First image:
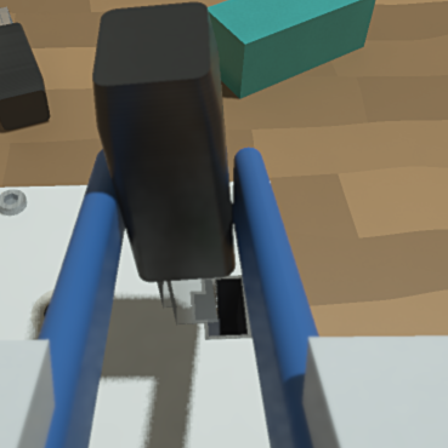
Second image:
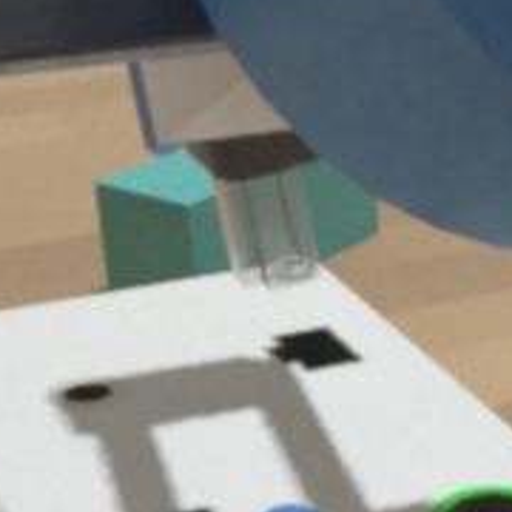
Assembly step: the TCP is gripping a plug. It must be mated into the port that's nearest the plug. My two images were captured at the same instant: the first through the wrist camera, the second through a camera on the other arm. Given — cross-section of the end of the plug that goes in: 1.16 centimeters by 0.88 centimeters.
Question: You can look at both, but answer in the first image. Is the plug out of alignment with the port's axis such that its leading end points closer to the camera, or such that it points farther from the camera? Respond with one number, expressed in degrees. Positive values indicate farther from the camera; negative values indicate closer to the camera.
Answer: -1

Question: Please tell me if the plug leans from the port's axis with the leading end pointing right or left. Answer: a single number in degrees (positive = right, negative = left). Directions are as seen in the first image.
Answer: 7

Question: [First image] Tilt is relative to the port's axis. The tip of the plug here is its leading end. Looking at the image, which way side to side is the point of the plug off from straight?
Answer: Right

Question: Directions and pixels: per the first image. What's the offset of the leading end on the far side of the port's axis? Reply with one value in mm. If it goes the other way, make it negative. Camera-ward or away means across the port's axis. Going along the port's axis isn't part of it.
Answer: -6.2
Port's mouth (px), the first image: (225, 306)
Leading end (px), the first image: (196, 293)
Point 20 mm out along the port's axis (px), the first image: (232, 242)
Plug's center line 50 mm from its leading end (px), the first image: (152, 42)
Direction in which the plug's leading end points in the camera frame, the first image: [0.08, 0.68, 0.73]
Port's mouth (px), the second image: (317, 348)
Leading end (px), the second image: (281, 271)
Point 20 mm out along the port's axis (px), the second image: (307, 202)
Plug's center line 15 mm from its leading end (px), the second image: (257, 156)
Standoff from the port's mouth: 13.7 mm
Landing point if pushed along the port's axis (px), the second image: (289, 372)
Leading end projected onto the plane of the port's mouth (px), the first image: (195, 334)
